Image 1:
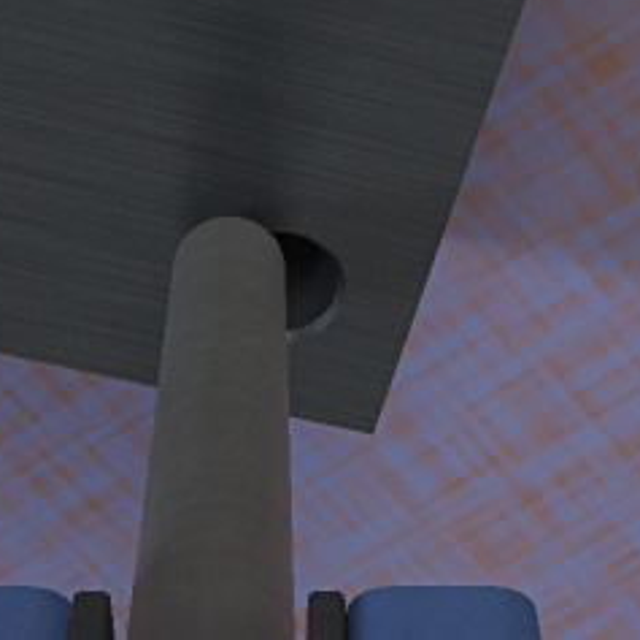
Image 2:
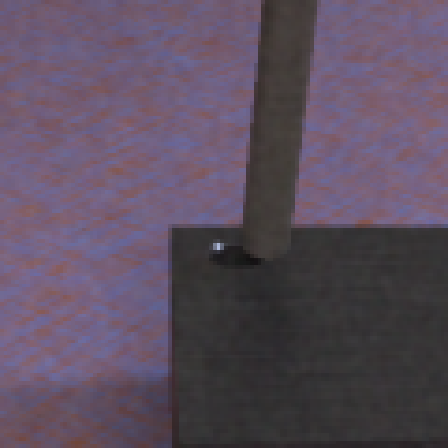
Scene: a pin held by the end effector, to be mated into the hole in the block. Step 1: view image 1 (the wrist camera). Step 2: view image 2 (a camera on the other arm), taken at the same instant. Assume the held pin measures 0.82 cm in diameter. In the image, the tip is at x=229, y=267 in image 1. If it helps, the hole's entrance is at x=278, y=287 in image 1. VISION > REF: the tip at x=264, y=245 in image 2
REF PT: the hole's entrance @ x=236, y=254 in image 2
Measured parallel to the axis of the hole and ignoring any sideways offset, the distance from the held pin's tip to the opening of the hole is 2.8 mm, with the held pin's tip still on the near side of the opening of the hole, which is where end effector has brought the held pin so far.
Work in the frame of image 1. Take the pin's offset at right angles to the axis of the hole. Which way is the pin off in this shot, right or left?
It's off to the left.

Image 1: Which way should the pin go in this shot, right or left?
It should go right.

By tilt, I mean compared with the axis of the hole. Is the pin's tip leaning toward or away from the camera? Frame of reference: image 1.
It's leaning away from the camera.

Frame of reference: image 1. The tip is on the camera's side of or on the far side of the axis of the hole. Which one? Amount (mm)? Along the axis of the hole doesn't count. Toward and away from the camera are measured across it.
3.5 mm to the camera's side

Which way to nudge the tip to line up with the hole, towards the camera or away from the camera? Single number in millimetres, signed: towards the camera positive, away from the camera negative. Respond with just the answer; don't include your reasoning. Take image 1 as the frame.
-3.5

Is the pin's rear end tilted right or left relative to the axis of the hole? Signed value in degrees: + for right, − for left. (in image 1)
1
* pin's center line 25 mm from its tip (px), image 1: x=222, y=399
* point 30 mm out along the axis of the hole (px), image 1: x=265, y=563
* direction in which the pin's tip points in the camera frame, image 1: [-0.06, -0.17, 0.98]
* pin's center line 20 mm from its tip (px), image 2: x=275, y=148
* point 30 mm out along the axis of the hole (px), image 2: x=240, y=82
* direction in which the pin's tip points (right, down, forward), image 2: [-0.13, 0.75, 0.65]
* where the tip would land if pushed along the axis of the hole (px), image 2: x=264, y=261
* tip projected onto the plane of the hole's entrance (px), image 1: x=231, y=245

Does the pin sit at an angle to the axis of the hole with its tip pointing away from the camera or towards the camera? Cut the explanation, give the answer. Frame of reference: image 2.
away

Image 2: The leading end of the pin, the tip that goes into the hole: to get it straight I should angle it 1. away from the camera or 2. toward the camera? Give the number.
2
